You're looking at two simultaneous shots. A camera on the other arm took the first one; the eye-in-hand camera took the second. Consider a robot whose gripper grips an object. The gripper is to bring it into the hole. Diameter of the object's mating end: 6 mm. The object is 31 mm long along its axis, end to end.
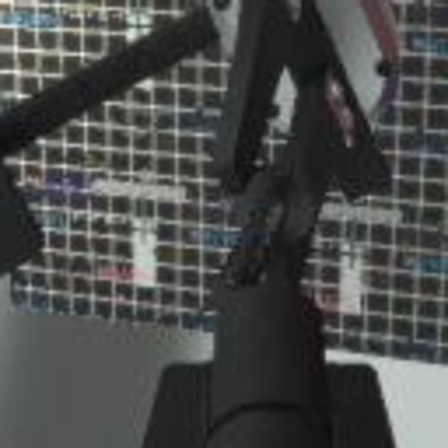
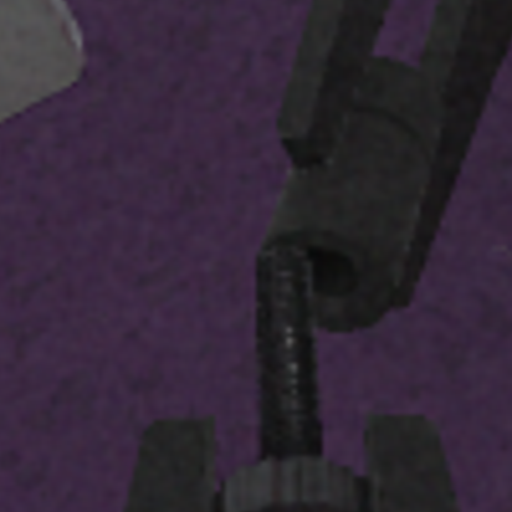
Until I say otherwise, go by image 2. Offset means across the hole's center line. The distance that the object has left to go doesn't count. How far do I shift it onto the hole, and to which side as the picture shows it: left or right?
4.6 mm to the right
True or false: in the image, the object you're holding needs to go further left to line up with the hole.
False
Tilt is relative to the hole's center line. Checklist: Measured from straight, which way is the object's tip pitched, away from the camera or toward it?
The tip is pitched 2° toward the camera.
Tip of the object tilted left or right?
Left
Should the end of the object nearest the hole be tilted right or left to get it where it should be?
right
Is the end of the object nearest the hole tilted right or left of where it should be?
left
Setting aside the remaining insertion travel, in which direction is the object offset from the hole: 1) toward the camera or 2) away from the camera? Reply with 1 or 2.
1
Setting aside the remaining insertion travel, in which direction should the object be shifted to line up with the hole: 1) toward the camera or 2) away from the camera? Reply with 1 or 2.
2
